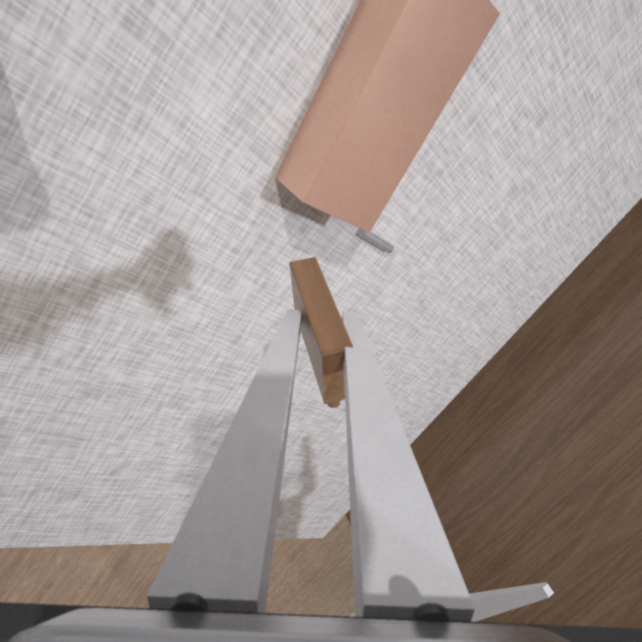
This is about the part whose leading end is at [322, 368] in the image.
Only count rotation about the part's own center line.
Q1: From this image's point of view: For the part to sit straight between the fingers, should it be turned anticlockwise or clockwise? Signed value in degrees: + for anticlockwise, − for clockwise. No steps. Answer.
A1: -17.0
